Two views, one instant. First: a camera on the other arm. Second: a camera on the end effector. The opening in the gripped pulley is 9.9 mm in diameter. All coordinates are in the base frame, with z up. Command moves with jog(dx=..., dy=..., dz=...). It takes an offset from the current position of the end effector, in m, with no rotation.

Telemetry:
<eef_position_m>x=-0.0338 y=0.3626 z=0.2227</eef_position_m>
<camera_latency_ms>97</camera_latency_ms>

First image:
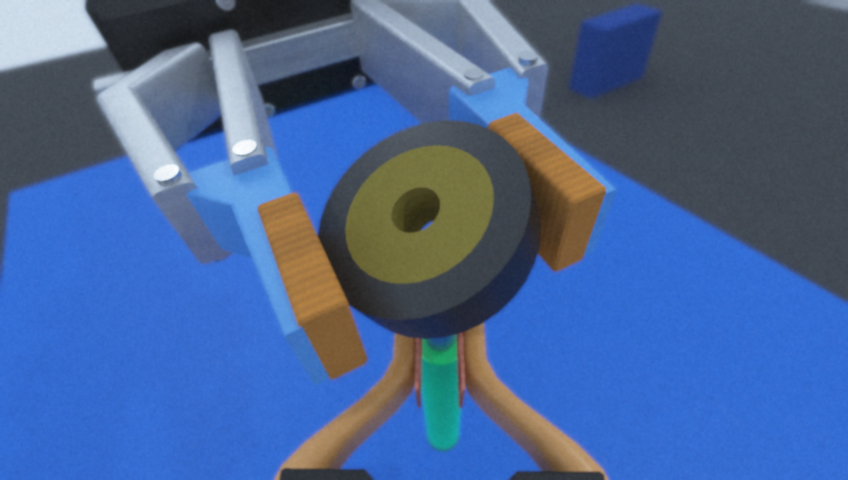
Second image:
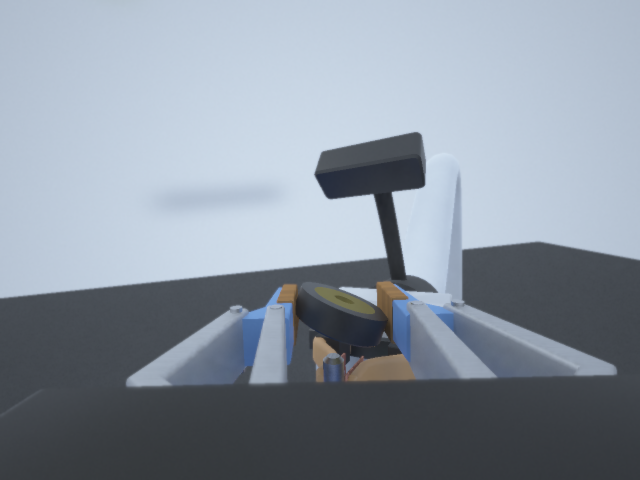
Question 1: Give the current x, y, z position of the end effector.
x=-0.0338 y=0.3626 z=0.2227
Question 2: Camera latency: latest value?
97 ms
